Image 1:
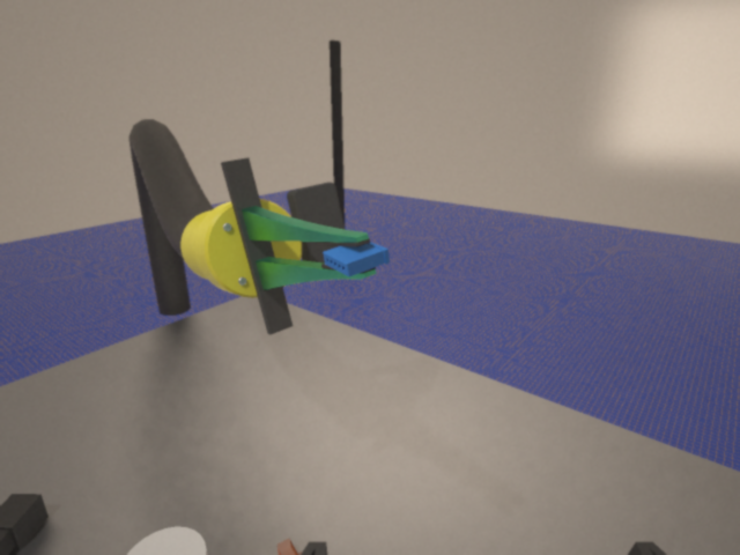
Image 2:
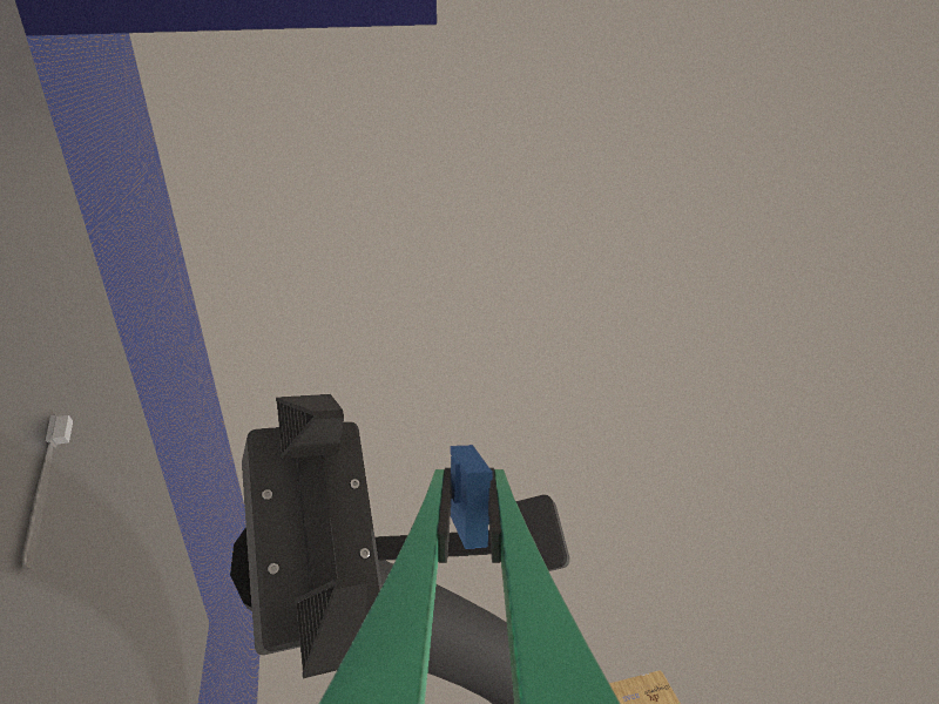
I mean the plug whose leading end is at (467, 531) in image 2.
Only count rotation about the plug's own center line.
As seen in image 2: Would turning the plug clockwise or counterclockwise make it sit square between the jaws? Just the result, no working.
Clockwise

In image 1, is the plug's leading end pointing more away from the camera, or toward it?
Toward

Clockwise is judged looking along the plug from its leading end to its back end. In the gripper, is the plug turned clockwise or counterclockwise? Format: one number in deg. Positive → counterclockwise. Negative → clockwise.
-13.0
